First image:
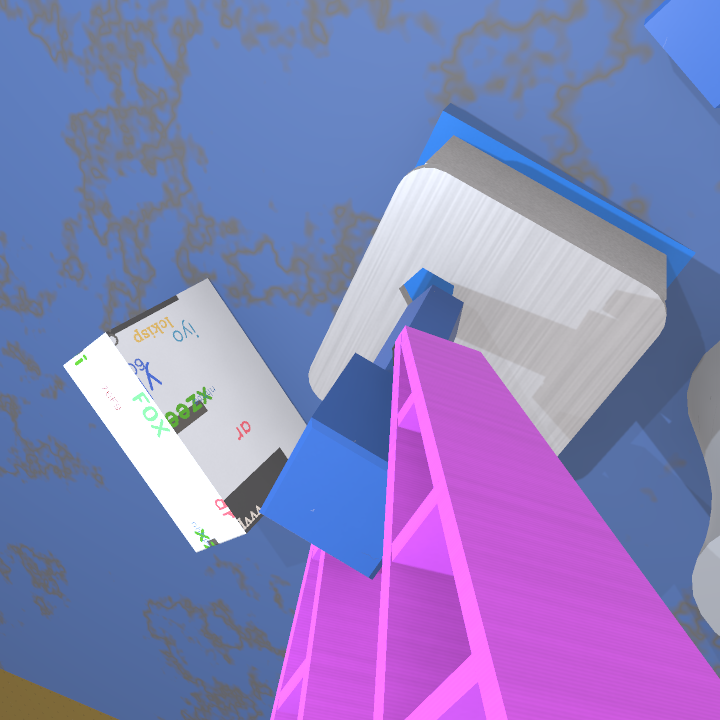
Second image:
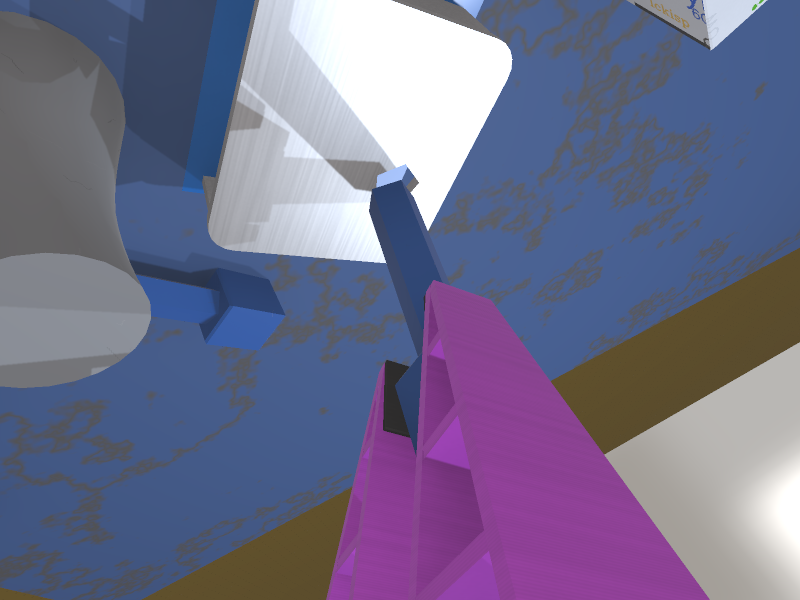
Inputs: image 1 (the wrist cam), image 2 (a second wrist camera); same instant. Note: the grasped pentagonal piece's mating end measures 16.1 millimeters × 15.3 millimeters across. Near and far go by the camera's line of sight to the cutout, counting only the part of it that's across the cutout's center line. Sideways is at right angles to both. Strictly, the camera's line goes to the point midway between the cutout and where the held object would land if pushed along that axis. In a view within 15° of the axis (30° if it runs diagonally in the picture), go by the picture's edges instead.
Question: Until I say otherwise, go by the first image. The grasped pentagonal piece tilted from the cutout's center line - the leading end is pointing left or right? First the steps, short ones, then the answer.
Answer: Leading end at [436, 312]
50 mm back along its center line: [397, 392]
If it were straight, that would be at [379, 407]
The difference has a component of 17.0 px right
At about 4.33 px/mm, that's 17.0 / 4.33 = 3.9 mm
Its rear end leans asin(3.9 / 50) = 4° that way, so its leading end points left
So: Left

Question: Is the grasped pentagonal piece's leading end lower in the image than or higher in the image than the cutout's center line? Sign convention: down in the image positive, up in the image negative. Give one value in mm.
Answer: 1.1

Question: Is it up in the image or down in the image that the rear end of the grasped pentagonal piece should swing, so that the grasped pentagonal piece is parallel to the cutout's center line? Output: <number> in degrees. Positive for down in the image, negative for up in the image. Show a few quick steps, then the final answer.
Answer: Leading end at [436, 312]
50 mm back along its center line: [397, 392]
If it were straight, that would be at [379, 407]
The difference has a component of 17.6 px up in the image
At about 3.72 px/mm, that's 17.6 / 3.72 = 4.7 mm
Its rear end leans asin(4.7 / 50) = 5° that way, so its leading end points down in the image
So: 5
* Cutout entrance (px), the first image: [427, 295]
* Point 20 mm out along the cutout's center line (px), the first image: [407, 326]
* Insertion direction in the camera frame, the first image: [0.34, -0.47, 0.81]
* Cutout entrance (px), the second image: [395, 185]
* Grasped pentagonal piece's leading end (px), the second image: [390, 199]
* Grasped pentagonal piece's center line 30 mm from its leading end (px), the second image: [415, 265]
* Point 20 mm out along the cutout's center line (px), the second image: [416, 220]
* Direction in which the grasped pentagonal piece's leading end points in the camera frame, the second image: [-0.26, -0.78, 0.57]
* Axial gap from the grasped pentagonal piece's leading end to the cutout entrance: 7.6 mm
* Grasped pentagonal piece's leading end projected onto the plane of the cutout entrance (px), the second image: [382, 186]
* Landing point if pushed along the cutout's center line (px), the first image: [443, 301]
